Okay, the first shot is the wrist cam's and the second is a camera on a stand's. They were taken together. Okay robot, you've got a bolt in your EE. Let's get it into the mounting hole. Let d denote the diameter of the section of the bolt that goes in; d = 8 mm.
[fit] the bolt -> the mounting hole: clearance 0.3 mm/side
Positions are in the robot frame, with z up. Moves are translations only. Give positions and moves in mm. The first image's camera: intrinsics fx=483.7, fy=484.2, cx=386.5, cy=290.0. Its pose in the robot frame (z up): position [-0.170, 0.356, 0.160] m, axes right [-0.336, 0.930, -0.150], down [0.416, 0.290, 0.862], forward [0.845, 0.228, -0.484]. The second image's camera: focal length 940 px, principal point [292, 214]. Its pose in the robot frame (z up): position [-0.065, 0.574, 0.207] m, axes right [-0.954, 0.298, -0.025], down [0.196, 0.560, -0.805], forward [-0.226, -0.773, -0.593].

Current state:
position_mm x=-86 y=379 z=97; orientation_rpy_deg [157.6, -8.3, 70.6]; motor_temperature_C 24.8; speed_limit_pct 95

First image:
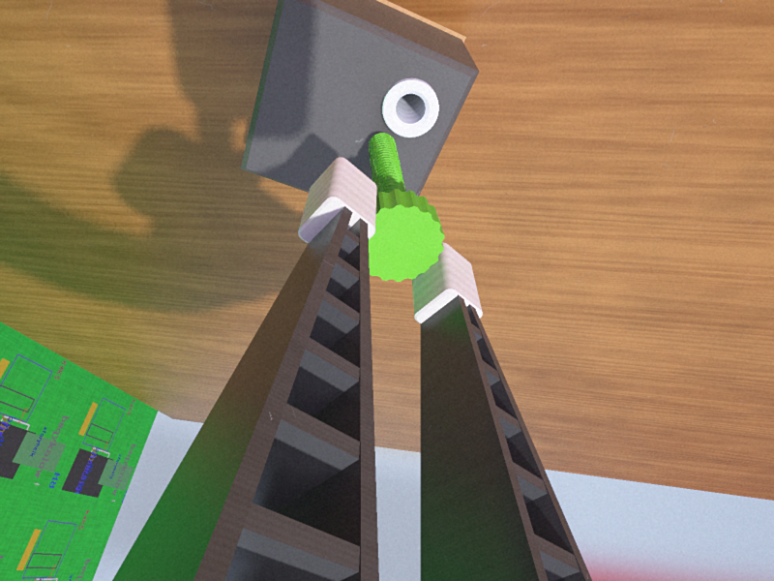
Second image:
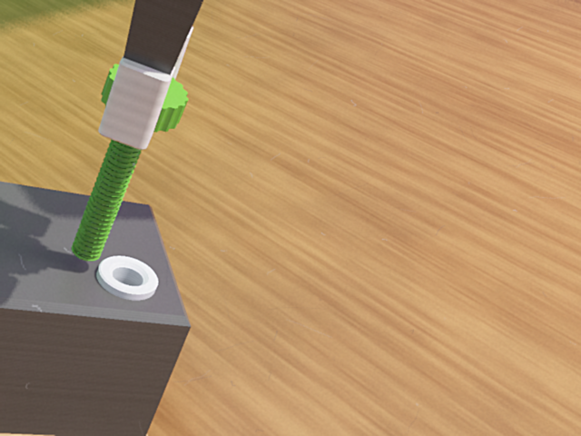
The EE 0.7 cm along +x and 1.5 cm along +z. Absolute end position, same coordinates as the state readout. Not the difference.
x=-79 y=379 z=112

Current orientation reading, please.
[157.6, -8.3, 70.6]

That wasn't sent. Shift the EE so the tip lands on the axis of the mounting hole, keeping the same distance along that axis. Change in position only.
x=-11 y=4 z=-5
